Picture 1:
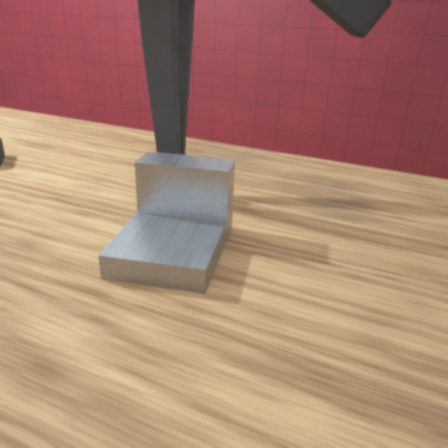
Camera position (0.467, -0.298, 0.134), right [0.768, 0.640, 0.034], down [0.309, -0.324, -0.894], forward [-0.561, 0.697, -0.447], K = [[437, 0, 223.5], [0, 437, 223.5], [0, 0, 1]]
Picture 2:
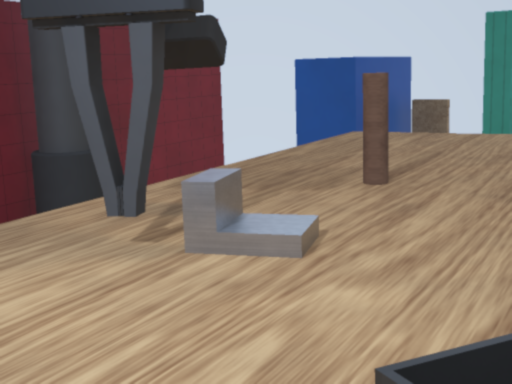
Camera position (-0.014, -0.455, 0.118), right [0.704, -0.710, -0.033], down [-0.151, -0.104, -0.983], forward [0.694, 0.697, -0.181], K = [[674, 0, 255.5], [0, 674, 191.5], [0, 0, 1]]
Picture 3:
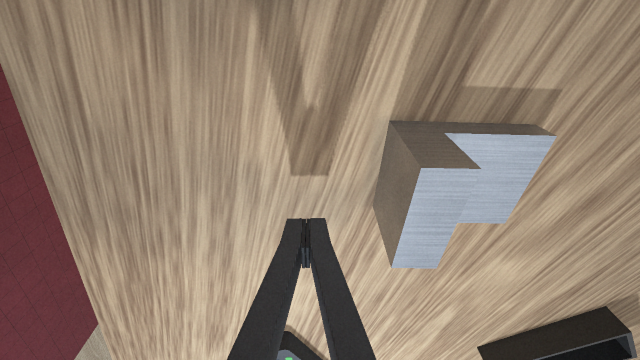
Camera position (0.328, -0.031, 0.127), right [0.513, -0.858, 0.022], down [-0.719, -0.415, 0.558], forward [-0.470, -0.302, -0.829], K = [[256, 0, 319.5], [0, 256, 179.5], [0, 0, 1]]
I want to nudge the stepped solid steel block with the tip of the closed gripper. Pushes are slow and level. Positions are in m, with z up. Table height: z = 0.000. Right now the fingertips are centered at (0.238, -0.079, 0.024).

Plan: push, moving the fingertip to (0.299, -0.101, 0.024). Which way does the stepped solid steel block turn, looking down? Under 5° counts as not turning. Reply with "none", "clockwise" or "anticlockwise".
clockwise

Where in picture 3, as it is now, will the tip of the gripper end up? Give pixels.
(411, 164)

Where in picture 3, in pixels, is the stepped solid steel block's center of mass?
(439, 185)

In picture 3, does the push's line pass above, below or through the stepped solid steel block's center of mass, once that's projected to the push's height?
Above it

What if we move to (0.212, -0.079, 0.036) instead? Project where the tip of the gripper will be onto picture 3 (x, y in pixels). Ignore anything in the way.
(283, 272)

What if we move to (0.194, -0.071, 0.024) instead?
(261, 268)

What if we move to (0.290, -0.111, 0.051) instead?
(437, 222)

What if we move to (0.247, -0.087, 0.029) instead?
(328, 229)
